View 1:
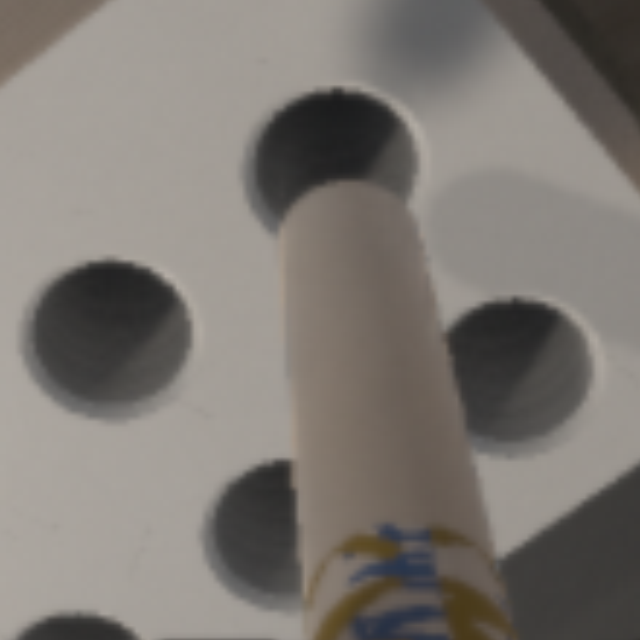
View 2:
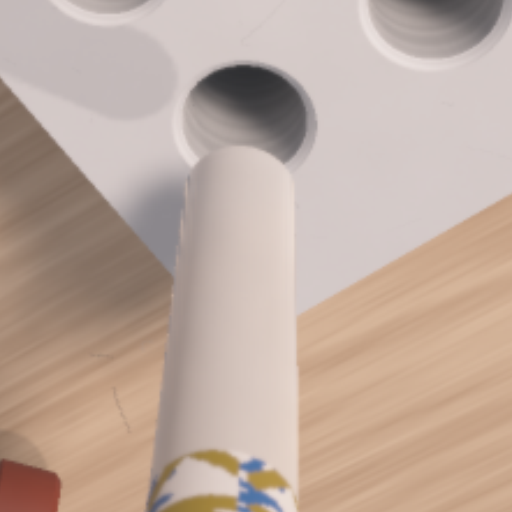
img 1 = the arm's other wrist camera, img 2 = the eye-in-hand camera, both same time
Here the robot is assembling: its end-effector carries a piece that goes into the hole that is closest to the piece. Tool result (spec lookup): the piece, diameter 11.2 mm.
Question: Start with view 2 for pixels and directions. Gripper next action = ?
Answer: It's lined up and straight, so push it straight in.
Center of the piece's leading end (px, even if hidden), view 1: x=348, y=242
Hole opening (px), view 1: x=336, y=170
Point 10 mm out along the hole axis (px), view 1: x=343, y=218
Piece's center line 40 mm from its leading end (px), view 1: x=391, y=519
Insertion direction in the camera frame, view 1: [0.02, -0.29, 0.96]
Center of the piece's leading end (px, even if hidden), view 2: x=240, y=190
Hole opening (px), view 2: x=243, y=125
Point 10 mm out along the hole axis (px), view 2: x=241, y=168
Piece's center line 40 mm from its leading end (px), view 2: x=226, y=431
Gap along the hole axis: 14.8 mm
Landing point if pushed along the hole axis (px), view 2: x=243, y=125
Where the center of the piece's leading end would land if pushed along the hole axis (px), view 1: x=337, y=170
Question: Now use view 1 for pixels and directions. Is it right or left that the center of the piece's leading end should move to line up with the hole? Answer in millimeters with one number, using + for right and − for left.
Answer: -0.1
